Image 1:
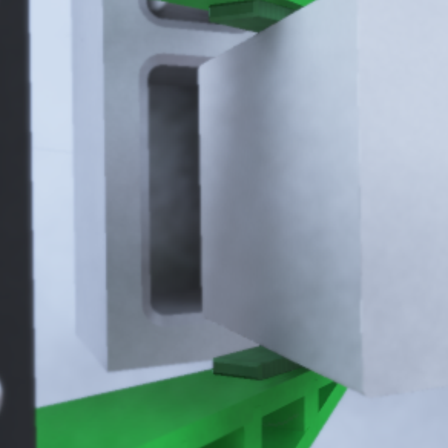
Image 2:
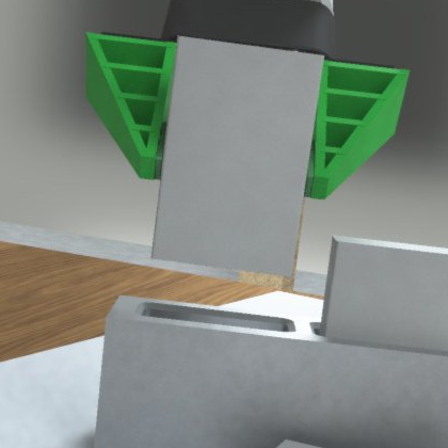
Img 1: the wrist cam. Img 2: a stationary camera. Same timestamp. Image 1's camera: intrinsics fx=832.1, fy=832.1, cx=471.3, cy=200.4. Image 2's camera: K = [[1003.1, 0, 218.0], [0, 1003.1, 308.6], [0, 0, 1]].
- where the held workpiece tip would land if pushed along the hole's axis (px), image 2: [215, 318]
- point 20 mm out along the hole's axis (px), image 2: [222, 259]
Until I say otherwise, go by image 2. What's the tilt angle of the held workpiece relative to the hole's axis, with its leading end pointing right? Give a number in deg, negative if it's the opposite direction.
-1.0
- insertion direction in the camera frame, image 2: [-0.11, 0.97, 0.20]
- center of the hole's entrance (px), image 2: [215, 316]
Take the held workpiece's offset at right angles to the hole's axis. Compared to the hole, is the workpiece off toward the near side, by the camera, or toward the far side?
Toward the near side, 3.0 mm.
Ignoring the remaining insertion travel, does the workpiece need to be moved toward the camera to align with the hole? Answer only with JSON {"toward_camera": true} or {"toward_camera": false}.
{"toward_camera": false}
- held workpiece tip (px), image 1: [244, 191]
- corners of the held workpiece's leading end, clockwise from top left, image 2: [154, 252], [289, 270], [291, 277], [150, 258]
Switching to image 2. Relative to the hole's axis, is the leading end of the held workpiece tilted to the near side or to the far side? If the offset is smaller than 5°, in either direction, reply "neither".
neither
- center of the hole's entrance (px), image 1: [202, 190]
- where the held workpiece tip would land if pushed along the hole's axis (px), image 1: [217, 190]
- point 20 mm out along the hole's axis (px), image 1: [230, 191]
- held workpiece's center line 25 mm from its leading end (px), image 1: [288, 190]
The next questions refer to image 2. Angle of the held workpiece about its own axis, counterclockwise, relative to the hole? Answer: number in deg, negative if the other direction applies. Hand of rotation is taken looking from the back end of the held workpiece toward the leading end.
0.0
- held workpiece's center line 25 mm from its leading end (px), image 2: [231, 190]
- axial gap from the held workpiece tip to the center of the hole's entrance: 18.8 mm
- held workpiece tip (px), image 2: [221, 264]
